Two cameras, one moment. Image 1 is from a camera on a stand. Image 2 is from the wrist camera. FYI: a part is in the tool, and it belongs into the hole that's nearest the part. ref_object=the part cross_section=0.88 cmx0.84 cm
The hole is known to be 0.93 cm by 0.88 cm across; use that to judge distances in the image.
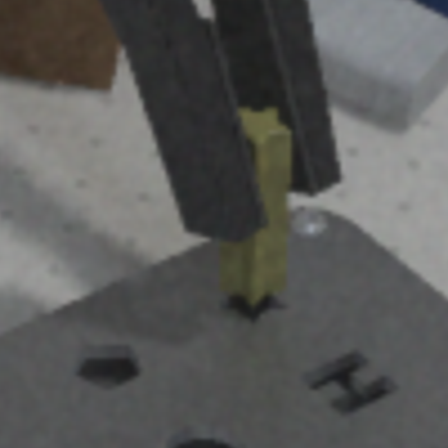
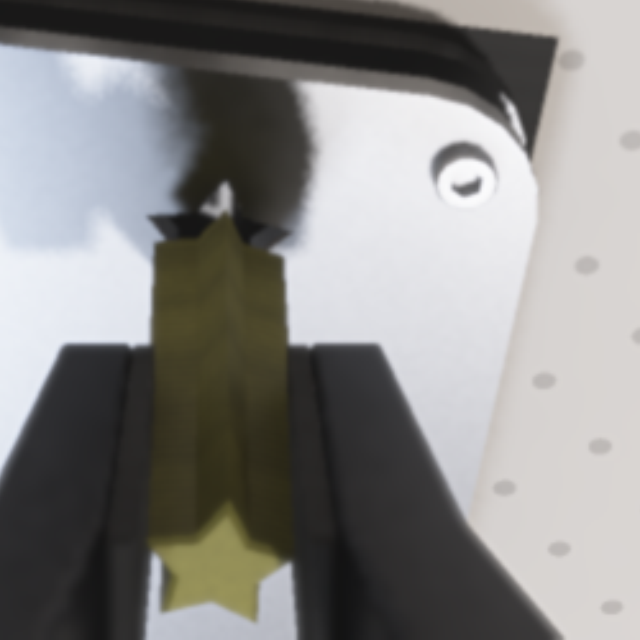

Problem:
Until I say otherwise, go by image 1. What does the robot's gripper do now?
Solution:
It's lined up and straight, so slide it straight in.
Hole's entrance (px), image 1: [251, 299]
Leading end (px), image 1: [251, 286]
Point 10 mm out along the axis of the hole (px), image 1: [253, 240]
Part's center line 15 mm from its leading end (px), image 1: [254, 197]
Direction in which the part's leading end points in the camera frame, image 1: [0.04, 0.79, 0.61]
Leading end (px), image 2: [216, 263]
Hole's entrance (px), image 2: [216, 243]
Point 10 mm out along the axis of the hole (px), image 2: [216, 339]
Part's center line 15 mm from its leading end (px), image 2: [217, 416]
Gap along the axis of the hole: 2.2 mm
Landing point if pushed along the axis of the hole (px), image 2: [216, 243]
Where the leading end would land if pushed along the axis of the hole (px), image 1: [251, 299]
